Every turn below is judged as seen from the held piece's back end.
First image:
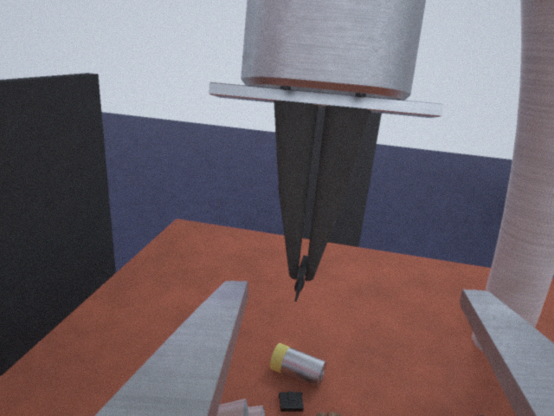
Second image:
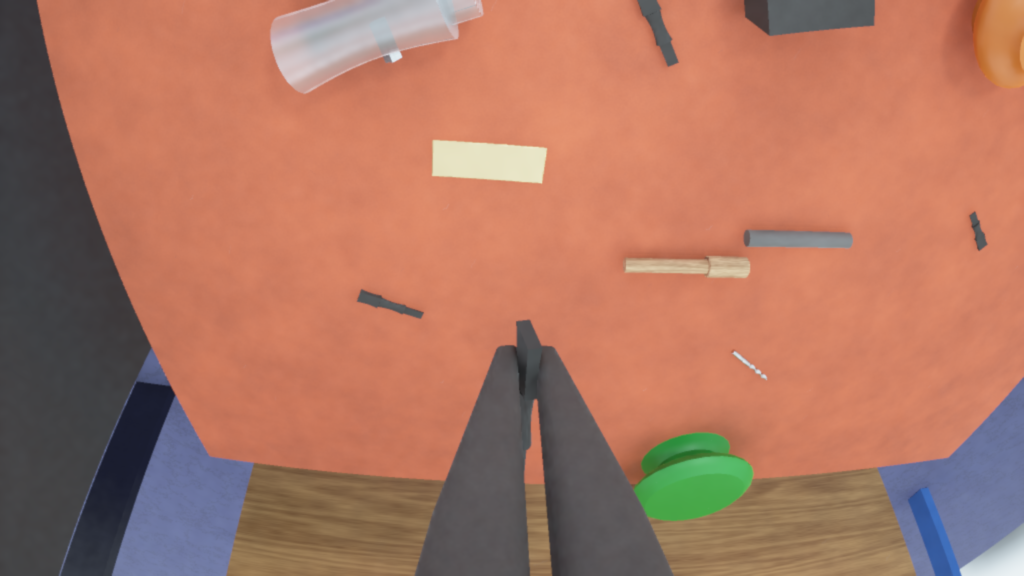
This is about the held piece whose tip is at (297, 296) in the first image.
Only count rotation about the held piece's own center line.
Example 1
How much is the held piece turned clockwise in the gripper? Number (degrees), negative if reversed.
-12

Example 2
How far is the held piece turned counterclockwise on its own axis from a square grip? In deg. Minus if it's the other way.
12
